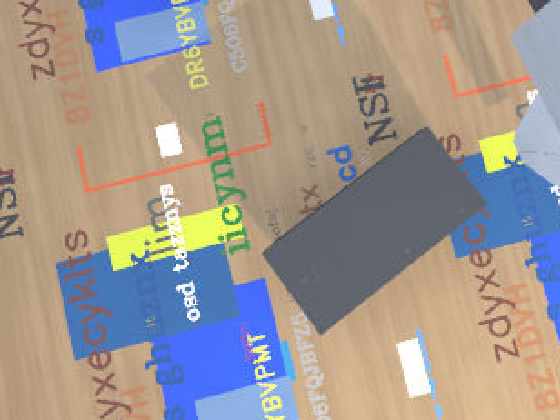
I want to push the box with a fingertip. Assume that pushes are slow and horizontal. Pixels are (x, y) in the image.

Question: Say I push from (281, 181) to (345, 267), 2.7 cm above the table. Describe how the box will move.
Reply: It slides, and turns counterclockwise by about 40° (seen from above).

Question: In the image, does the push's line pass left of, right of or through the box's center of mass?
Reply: Left of it

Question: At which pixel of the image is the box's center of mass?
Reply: (373, 223)

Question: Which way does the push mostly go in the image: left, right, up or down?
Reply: down
